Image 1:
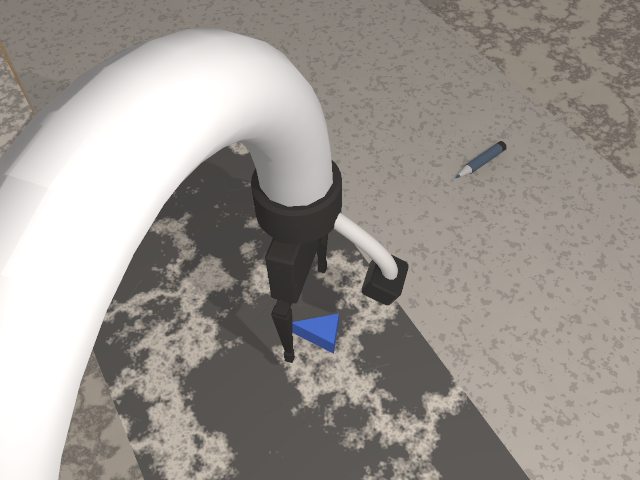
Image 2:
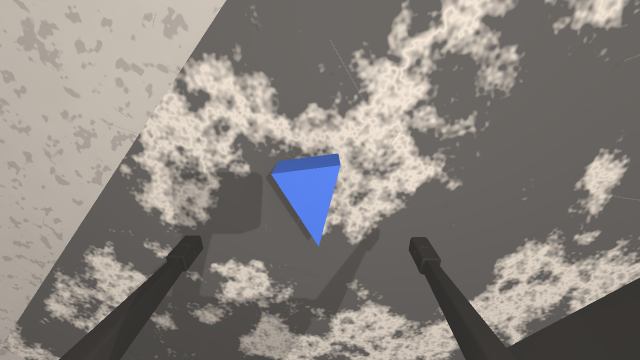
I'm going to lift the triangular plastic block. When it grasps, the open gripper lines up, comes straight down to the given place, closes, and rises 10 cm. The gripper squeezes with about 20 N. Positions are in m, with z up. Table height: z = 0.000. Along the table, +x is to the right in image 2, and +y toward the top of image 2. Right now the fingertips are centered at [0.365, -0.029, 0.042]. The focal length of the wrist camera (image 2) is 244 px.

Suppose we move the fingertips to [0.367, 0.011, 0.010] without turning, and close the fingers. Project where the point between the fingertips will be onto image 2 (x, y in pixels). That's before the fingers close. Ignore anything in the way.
[311, 147]

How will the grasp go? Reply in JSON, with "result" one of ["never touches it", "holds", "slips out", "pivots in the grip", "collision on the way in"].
{"result": "never touches it"}

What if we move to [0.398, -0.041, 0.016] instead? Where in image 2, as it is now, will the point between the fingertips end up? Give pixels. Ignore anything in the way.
[363, 235]

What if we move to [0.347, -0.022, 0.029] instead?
[272, 217]

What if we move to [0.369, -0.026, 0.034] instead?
[313, 228]

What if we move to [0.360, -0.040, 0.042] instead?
[296, 260]

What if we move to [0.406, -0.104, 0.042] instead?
[375, 347]

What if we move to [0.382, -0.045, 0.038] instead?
[337, 265]
